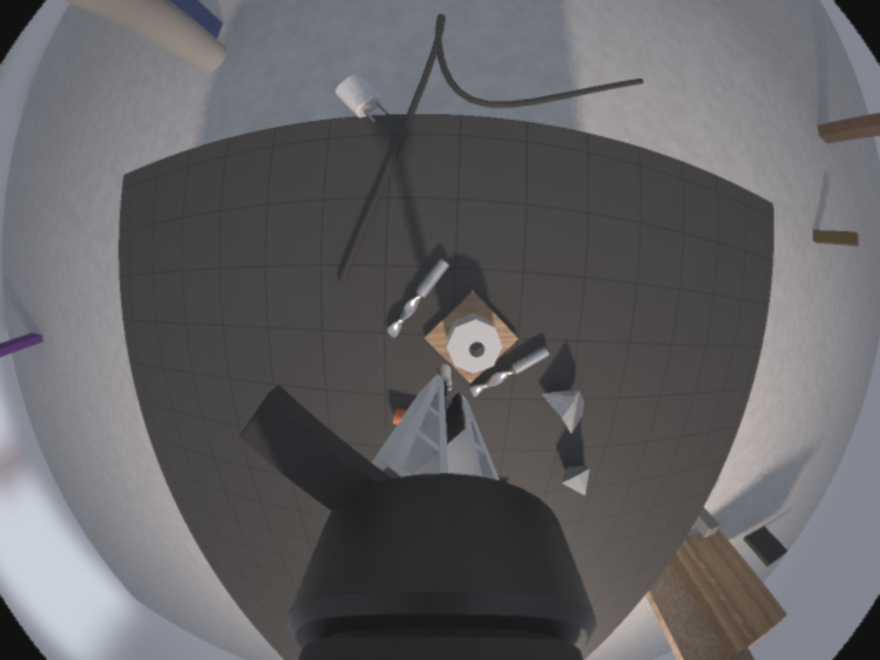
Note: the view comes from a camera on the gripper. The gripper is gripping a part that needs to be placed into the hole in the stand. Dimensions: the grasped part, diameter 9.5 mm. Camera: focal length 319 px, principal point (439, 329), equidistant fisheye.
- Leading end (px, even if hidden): (444, 370)
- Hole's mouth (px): (476, 349)
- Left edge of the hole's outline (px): (468, 351)
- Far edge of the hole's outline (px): (478, 357)
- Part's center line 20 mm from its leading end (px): (443, 377)
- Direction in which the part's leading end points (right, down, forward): [0.02, -0.12, 0.99]
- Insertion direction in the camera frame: [0.01, -0.22, 0.98]

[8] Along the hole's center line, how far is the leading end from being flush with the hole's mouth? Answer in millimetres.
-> Hard to tell at this size: probably 12 to 37 mm. A closer look would help.
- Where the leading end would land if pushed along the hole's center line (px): (444, 363)
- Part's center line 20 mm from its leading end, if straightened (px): (444, 380)

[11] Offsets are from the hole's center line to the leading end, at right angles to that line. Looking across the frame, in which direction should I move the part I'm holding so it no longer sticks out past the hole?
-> To the right.

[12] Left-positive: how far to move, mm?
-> -25.9 mm

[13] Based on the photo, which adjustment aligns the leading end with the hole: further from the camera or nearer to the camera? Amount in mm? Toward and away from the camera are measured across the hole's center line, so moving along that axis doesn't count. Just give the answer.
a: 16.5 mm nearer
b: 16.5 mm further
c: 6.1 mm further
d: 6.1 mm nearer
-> d

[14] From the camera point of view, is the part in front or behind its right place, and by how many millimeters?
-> Behind, 6.1 mm

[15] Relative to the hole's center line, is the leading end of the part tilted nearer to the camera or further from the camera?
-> Further

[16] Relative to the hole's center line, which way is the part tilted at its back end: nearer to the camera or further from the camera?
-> Nearer
